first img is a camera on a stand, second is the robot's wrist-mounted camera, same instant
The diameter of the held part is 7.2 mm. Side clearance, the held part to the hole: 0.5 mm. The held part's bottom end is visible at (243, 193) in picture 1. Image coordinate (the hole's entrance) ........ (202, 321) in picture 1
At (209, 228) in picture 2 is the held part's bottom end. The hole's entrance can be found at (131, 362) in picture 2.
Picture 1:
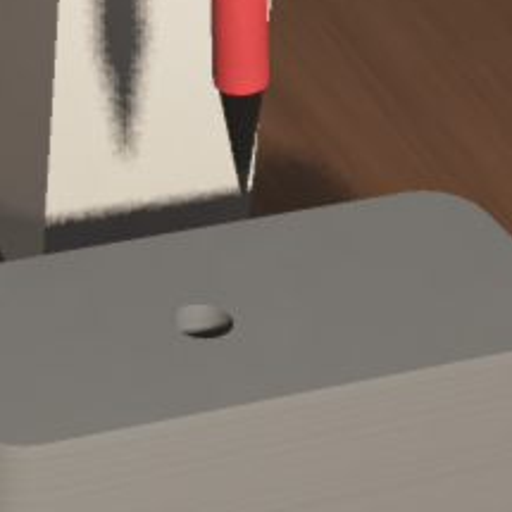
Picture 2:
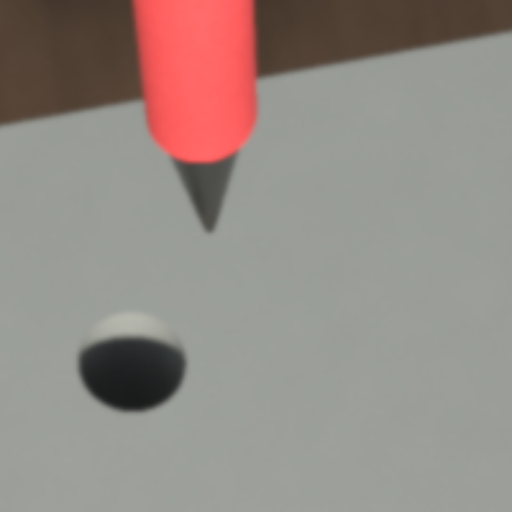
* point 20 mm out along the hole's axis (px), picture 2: (147, 245)
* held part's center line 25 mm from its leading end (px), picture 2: (196, 50)
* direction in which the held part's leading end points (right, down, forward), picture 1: [0.04, 0.85, 0.53]
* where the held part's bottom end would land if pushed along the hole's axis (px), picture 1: (231, 310)
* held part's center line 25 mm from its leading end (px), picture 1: (239, 25)

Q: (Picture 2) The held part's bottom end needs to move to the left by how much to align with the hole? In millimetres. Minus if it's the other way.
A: 4.1

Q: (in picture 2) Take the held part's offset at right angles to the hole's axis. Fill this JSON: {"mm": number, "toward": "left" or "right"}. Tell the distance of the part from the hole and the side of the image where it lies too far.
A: {"mm": 4.1, "toward": "right"}
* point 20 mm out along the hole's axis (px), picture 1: (214, 192)
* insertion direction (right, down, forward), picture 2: [0.03, 0.36, 0.93]
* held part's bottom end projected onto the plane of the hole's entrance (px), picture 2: (191, 336)

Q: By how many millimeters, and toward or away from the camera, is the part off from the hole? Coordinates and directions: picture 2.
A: 2.8 mm away from the camera.

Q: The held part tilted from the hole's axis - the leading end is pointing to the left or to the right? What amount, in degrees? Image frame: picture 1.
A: right, 6 degrees
